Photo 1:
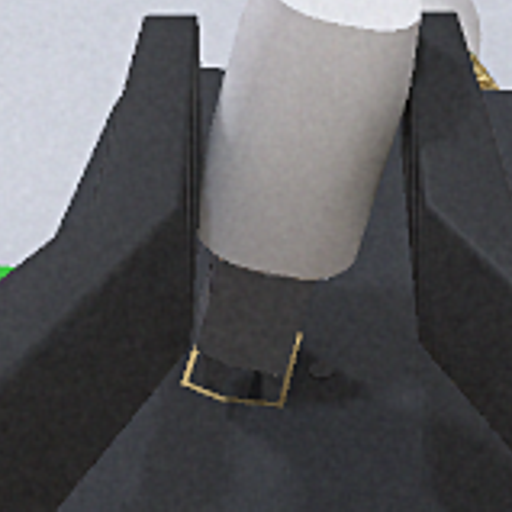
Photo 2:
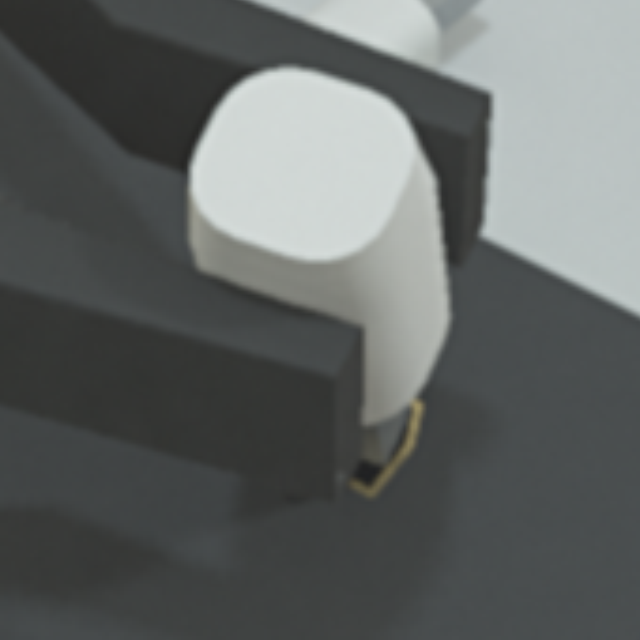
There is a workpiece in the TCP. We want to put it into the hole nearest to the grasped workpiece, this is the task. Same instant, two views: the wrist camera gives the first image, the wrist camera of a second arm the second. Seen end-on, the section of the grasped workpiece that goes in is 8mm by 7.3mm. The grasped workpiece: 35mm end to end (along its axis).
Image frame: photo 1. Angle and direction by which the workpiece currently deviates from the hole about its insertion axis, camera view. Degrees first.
10° counterclockwise
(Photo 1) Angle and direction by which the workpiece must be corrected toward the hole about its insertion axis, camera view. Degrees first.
10° clockwise
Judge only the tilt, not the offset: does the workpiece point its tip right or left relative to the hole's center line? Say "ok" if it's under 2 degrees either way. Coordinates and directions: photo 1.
left
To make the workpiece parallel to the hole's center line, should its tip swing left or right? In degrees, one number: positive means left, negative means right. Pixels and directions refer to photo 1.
-14
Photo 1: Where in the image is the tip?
(240, 337)
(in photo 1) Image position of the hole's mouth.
(240, 364)
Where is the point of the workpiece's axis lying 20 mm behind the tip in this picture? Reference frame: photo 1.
(297, 144)
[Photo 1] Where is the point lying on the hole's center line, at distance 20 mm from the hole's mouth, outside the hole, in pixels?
(233, 170)
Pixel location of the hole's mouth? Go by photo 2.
(350, 424)
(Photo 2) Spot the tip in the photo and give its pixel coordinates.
(352, 401)
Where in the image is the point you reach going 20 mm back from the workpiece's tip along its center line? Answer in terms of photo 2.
(325, 274)
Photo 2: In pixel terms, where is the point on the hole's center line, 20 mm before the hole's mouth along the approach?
(352, 240)
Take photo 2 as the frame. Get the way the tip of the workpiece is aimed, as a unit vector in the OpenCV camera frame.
[0.10, 0.44, 0.89]
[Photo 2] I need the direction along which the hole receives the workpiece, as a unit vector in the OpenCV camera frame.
[0.00, 0.63, 0.77]
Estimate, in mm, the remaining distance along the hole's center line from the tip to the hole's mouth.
2.8 mm
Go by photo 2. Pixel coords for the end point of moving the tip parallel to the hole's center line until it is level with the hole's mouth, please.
(352, 425)
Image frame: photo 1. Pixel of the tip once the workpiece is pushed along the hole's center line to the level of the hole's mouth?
(241, 363)
